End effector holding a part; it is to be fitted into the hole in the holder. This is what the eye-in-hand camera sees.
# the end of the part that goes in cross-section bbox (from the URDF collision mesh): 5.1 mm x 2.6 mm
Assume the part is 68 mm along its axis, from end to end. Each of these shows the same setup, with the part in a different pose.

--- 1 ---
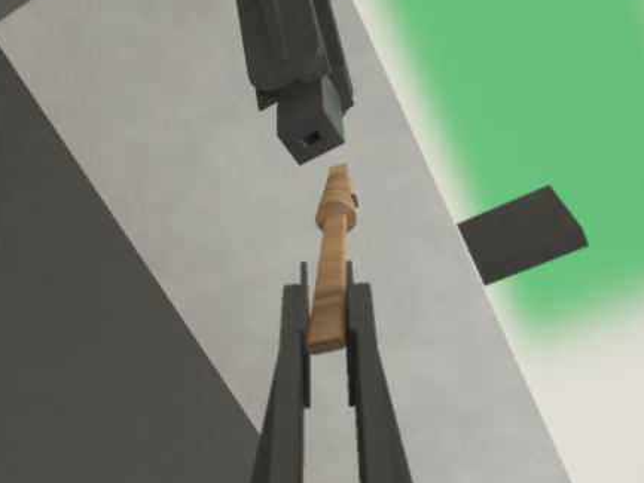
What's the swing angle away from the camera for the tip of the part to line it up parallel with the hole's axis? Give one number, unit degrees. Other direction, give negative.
-10
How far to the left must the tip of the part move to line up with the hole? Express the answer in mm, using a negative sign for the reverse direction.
6.9
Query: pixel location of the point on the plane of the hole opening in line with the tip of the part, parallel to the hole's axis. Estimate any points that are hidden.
(339,164)
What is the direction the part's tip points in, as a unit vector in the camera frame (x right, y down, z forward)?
[0.04, -0.60, 0.80]
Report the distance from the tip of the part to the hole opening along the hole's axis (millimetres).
1.9

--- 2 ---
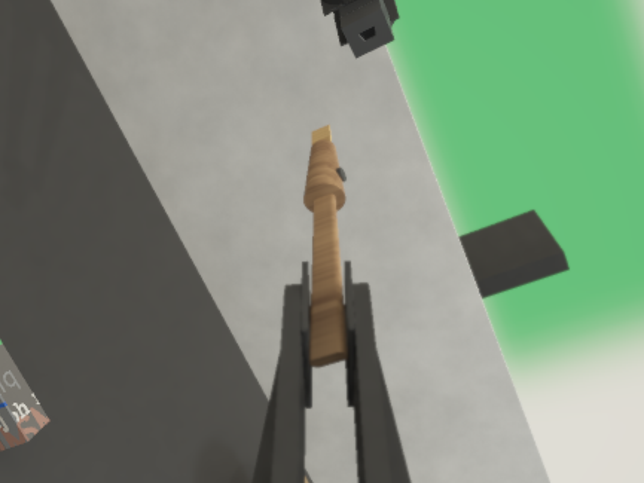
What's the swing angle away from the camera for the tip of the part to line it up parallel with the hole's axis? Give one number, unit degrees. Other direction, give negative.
5
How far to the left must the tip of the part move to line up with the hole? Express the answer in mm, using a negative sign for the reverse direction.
-15.7
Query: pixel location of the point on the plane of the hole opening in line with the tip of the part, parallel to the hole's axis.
(318,34)
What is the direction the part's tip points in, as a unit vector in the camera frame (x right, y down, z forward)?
[-0.03, -0.76, 0.65]
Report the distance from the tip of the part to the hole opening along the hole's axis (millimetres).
58.5

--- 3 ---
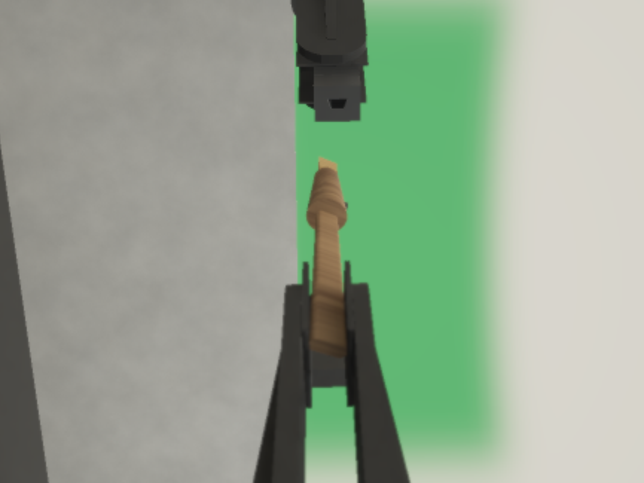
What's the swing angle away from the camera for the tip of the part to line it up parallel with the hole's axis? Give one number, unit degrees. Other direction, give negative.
0
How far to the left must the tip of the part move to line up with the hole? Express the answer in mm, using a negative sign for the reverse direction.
-3.9
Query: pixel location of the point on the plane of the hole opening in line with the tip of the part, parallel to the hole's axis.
(324,115)
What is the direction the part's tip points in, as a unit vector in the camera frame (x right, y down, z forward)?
[-0.02, -0.63, 0.78]
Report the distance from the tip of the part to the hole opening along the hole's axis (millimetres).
30.3
